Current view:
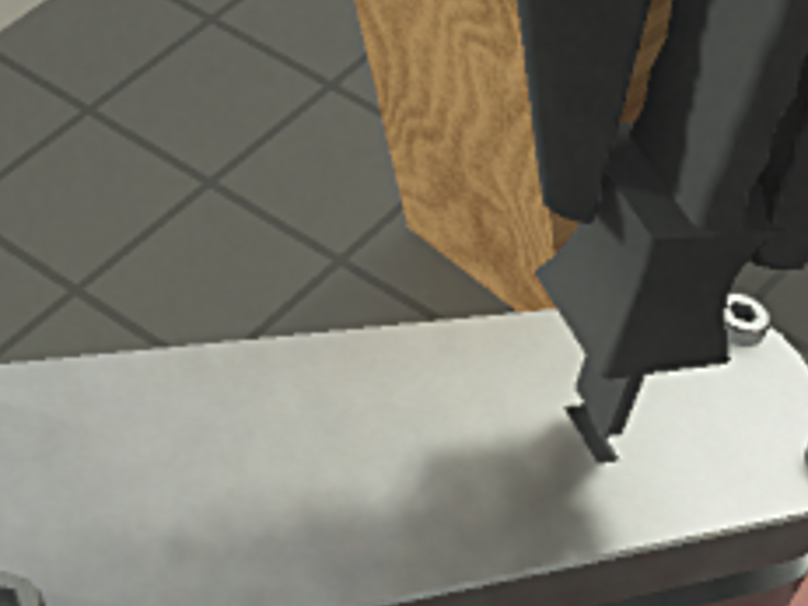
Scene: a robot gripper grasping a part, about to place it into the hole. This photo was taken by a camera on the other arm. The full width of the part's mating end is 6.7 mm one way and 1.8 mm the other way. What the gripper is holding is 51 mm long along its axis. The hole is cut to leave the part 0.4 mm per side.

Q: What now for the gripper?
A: It's lined up and straight, so slide it straight in.

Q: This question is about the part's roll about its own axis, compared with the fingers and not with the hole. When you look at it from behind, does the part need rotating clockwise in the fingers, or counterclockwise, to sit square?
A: clockwise

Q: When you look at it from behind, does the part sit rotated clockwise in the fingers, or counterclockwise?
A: counterclockwise

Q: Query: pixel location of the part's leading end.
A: (597, 412)

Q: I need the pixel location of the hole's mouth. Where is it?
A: (592, 433)

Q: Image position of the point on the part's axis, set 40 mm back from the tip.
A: (745, 14)

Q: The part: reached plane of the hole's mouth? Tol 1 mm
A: no

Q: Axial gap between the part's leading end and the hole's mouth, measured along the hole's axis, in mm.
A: 2.5 mm

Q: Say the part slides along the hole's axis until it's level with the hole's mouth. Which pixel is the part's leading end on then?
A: (590, 431)

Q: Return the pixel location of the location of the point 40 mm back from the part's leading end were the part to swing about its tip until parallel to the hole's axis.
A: (745, 14)
